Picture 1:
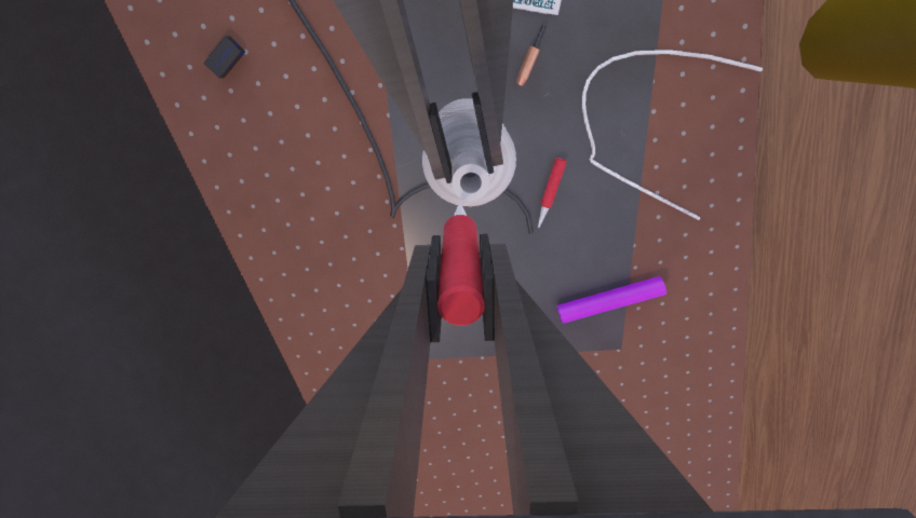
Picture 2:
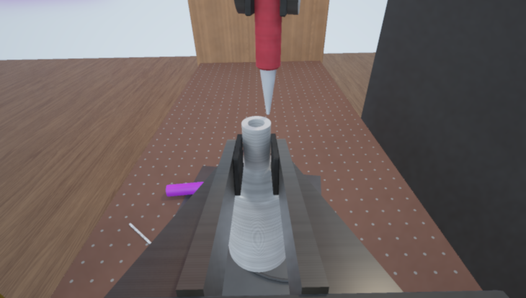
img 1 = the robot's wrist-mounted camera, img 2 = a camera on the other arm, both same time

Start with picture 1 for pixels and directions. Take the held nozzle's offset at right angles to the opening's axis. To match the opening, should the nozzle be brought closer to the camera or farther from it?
Closer

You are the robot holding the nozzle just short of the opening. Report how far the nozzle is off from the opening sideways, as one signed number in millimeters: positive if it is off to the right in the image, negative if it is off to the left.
-4 mm

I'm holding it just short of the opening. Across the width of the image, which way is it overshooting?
To the left.

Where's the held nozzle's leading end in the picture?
[460, 206]

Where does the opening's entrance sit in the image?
[470, 183]

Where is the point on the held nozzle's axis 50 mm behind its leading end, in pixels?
[460, 268]

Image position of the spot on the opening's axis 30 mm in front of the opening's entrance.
[473, 210]

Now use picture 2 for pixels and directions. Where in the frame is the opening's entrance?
[256, 122]

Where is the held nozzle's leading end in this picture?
[268, 113]

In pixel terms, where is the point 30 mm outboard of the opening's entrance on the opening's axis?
[254, 55]

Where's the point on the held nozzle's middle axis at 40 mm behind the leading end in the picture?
[268, 21]

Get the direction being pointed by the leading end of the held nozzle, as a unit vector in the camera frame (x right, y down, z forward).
[0.01, 0.83, 0.56]

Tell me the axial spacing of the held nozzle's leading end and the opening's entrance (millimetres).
1 mm

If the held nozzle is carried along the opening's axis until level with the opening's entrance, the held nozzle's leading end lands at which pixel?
[268, 115]

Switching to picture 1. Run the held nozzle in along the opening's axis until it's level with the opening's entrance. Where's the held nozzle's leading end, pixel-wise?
[460, 205]

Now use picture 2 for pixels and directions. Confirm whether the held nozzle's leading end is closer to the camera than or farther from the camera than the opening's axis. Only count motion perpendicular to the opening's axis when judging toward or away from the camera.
farther

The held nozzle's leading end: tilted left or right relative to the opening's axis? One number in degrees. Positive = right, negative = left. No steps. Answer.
0
